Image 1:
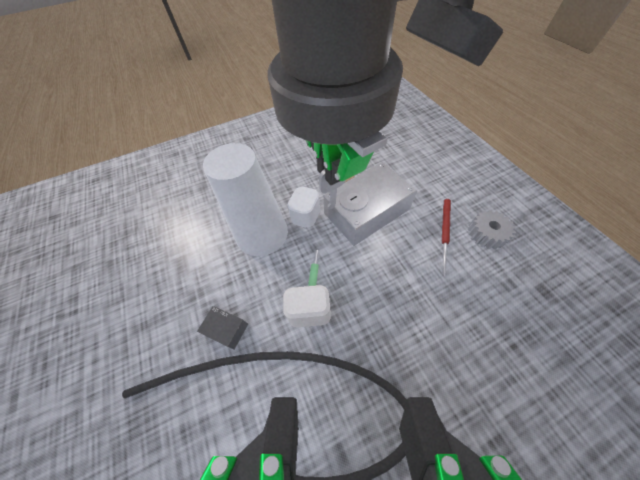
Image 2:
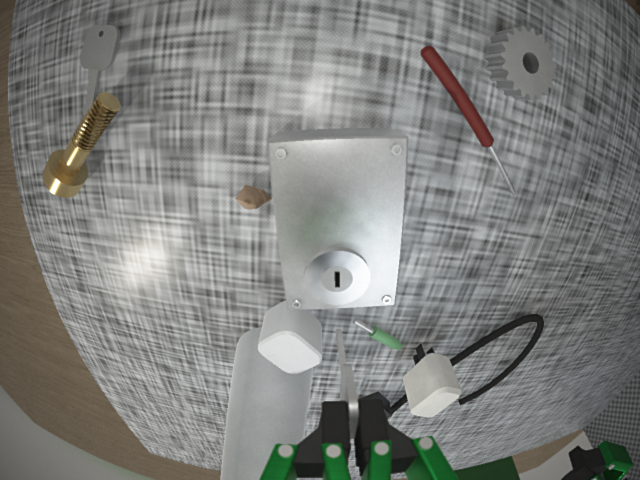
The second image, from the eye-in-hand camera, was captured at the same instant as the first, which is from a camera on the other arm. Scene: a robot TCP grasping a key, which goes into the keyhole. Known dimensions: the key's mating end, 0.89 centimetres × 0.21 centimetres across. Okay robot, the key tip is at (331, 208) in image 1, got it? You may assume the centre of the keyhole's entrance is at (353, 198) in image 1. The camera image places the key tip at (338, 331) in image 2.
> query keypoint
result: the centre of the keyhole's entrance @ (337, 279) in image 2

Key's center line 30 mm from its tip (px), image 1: (332, 188)
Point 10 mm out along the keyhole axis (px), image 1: (354, 191)
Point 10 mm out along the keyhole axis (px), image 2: (338, 292)
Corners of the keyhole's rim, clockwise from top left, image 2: (334, 271), (339, 271), (339, 287), (334, 287)
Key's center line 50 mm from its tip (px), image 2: (349, 414)
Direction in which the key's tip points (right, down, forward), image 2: [-0.05, -0.43, 0.90]
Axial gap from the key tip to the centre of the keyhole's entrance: 5 mm
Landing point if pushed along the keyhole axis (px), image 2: (337, 324)
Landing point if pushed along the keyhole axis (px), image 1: (331, 211)
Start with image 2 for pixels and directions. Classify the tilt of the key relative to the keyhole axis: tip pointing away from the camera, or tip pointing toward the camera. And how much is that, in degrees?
Away, 2°
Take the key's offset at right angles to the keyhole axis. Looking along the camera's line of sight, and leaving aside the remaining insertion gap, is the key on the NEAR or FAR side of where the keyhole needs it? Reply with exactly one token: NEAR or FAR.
FAR
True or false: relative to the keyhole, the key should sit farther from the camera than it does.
False
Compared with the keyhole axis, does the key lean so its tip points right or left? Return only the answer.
Left
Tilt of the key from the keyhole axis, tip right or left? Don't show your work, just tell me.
Left
